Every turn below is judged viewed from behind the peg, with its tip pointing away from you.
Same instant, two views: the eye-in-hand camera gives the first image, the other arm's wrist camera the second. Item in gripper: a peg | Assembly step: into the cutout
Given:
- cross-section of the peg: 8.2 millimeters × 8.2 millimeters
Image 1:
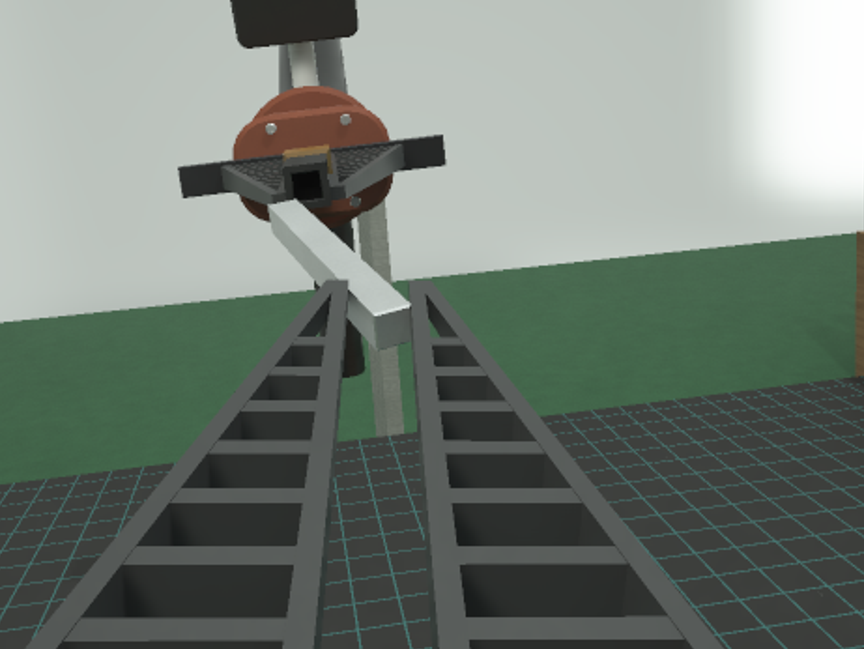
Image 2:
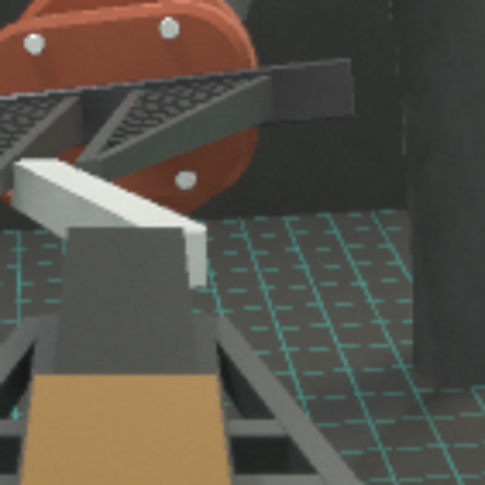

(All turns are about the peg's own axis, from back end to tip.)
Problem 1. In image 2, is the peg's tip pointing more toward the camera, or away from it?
Toward
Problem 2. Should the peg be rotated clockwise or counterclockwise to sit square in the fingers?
Clockwise
